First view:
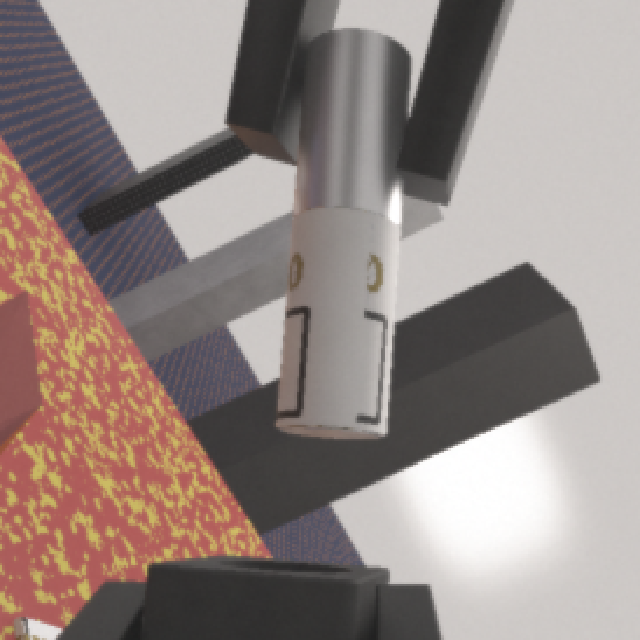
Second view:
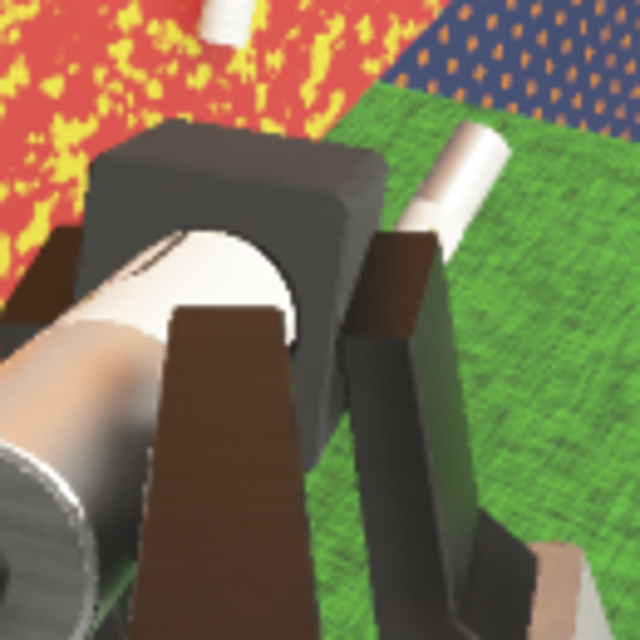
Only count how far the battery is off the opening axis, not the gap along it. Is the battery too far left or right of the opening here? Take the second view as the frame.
right

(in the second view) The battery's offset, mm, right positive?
5 mm

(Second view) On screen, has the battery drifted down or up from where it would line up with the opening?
Up

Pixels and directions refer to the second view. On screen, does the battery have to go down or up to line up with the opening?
Down
